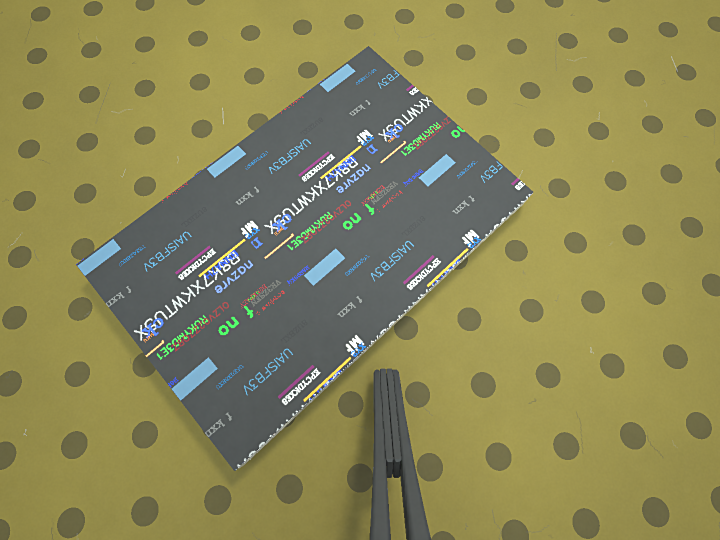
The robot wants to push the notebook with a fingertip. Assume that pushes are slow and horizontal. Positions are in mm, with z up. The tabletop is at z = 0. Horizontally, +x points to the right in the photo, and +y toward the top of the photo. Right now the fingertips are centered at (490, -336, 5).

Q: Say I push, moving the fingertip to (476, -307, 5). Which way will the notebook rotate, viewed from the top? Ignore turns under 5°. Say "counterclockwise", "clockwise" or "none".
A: none

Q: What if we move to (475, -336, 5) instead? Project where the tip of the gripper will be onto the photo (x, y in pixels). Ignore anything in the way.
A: (344, 376)

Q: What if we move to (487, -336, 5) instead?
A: (378, 376)

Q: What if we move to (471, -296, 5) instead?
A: (335, 266)

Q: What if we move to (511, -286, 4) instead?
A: (439, 244)
